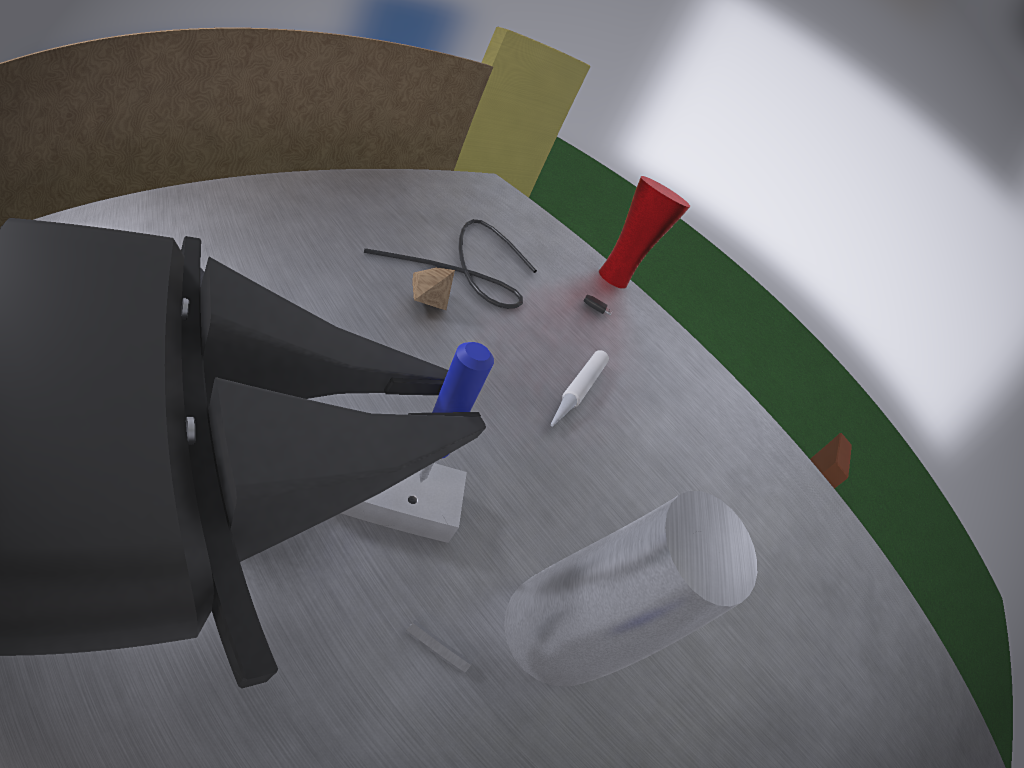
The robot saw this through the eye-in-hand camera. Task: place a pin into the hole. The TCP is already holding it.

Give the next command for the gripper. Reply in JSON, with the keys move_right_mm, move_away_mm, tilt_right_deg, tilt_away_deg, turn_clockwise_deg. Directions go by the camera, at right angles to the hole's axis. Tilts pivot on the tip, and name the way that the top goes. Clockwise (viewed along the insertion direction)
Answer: {"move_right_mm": -0.4, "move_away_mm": -0.5, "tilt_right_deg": 0, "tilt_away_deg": 0, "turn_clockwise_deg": 0}
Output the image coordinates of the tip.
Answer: x=420, y=481
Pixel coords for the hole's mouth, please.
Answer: x=412, y=499
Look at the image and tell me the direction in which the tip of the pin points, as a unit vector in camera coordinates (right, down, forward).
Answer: [-0.37, 0.66, 0.66]
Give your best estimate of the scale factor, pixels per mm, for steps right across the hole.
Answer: 2.2
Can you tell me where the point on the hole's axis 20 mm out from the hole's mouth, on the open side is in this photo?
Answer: x=421, y=477
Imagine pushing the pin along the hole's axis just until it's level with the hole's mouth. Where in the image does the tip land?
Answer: x=413, y=499
